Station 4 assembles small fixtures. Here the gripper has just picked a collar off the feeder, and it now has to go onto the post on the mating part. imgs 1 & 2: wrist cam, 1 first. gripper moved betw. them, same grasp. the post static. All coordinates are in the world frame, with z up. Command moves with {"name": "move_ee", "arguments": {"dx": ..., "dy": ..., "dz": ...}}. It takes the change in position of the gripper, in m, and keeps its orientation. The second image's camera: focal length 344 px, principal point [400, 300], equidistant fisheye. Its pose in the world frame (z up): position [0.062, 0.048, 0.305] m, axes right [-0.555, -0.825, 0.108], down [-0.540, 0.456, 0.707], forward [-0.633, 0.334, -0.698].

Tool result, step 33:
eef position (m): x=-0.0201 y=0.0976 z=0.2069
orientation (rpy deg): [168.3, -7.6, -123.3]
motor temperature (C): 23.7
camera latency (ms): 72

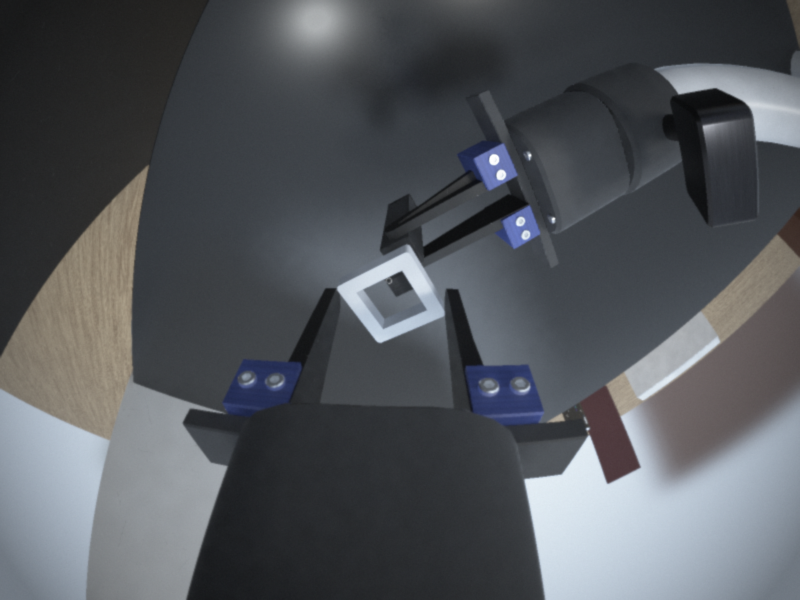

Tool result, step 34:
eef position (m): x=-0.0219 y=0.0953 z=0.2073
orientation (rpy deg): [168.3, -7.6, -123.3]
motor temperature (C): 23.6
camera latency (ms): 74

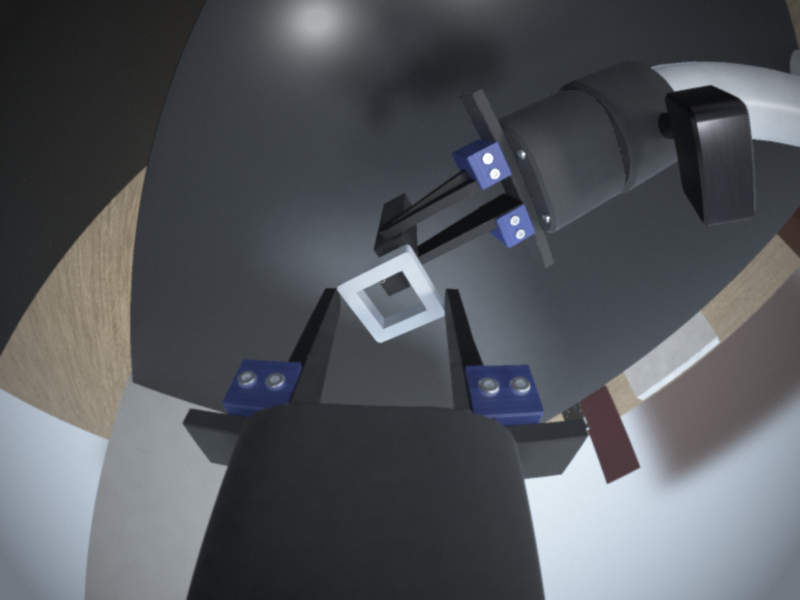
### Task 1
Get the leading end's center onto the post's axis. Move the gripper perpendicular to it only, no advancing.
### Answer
{"name": "move_ee", "arguments": {"dx": 0.0018, "dy": -0.0015, "dz": -0.0005}}
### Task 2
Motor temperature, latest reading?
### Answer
23.6 C
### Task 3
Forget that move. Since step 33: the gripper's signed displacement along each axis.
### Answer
x=-0.0018 y=-0.0023 z=0.0004
